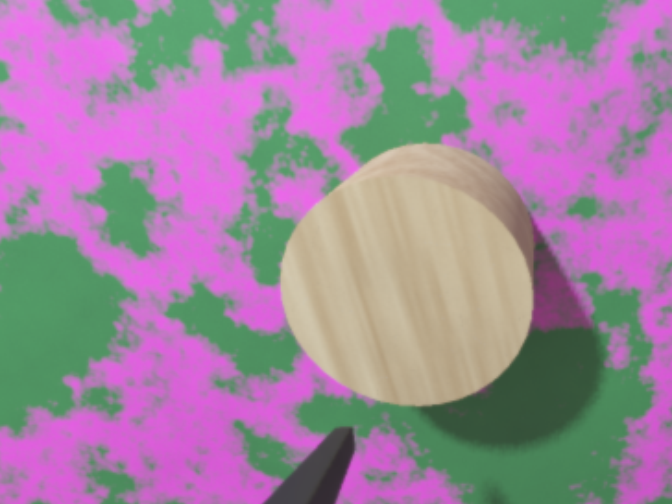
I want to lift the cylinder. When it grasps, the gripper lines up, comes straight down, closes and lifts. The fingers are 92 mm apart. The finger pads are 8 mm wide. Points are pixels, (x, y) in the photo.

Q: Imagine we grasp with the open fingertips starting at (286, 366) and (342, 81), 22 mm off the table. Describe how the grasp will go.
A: It slips out as the fingers close.
